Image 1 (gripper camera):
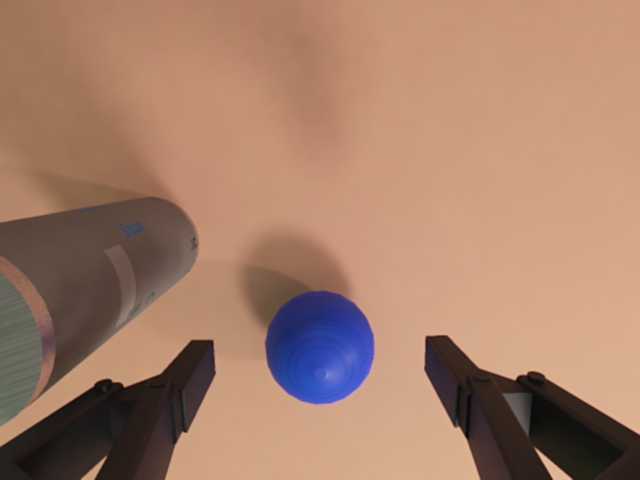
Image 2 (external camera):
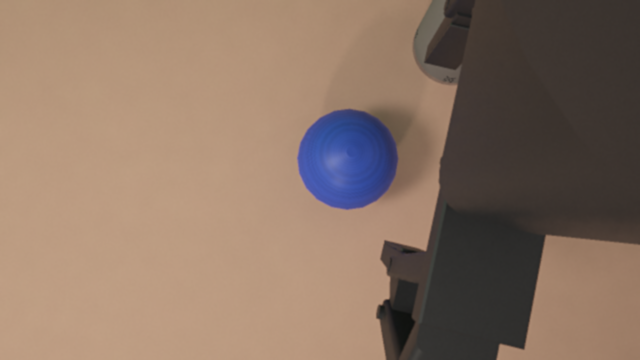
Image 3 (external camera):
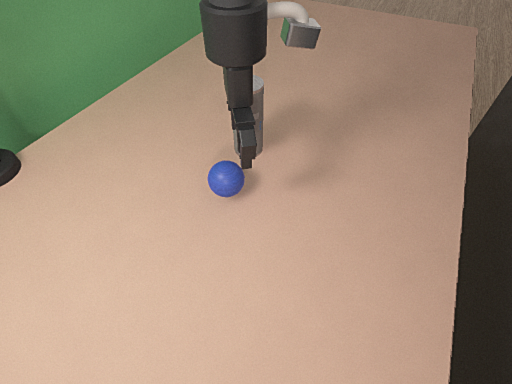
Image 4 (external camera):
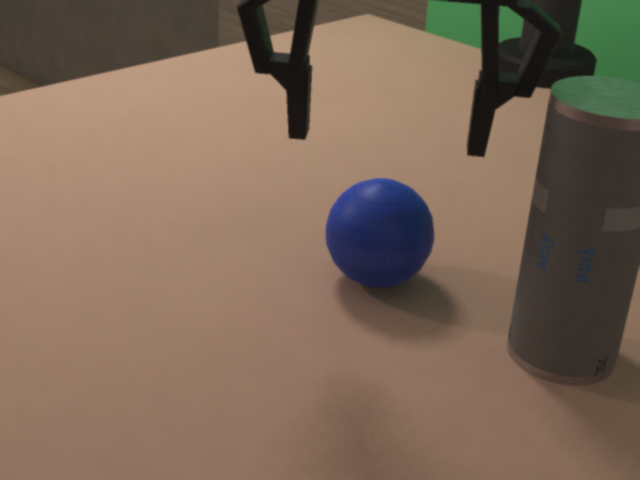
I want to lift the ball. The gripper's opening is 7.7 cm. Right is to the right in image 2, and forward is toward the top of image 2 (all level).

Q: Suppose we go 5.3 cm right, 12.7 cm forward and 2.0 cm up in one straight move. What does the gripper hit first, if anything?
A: The can
